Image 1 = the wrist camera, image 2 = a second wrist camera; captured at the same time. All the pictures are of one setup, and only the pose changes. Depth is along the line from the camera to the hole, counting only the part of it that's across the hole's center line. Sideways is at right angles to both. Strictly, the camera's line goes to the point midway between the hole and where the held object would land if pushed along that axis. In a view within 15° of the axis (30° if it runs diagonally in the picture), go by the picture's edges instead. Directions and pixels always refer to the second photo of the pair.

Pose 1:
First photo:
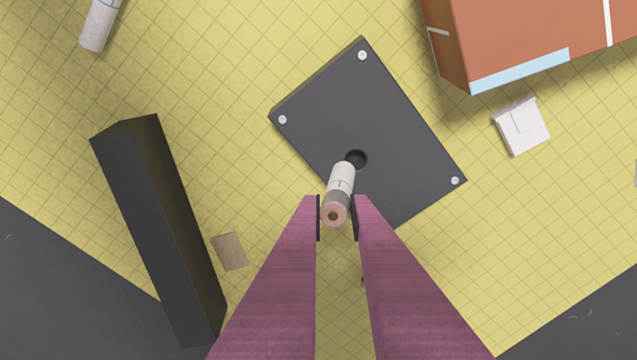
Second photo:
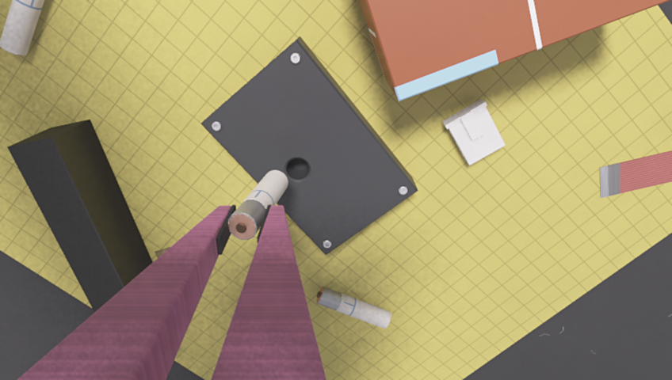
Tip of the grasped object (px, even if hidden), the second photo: (276, 181)
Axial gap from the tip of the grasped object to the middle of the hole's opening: 21 mm

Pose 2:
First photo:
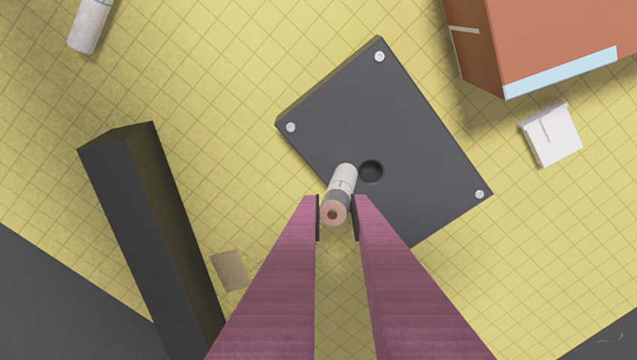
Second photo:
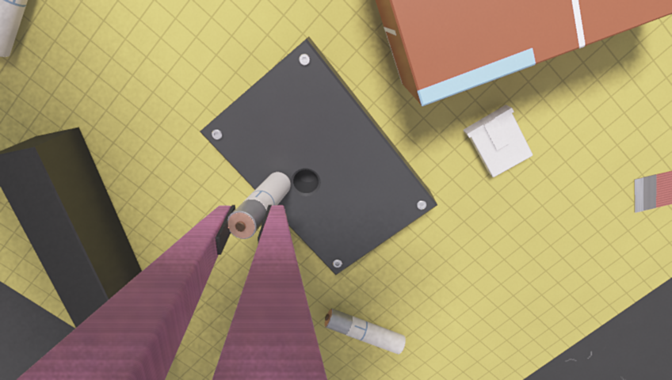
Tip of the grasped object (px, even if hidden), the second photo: (279, 183)
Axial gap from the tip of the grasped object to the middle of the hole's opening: 1 mm

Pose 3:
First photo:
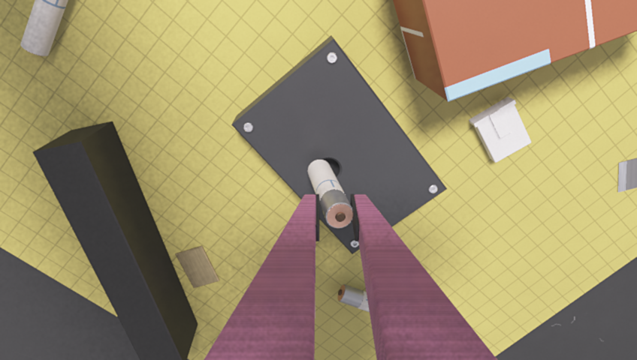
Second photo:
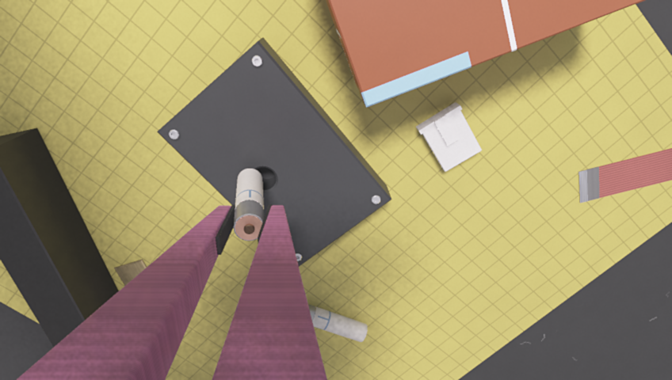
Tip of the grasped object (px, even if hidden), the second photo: (250, 179)
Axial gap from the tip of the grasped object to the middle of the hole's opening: 7 mm

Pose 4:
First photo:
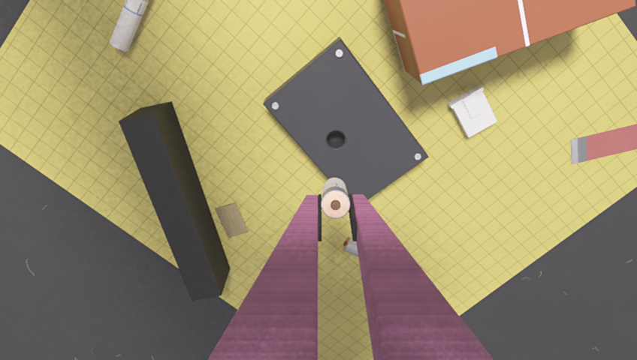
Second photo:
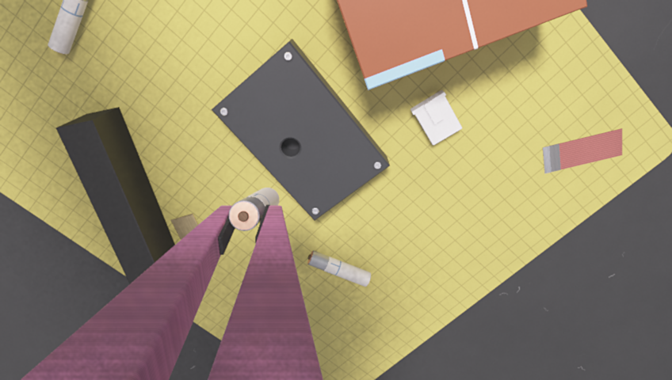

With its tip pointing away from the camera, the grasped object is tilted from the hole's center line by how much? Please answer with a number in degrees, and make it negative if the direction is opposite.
16
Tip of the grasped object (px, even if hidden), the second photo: (267, 199)
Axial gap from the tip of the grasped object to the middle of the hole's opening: 70 mm
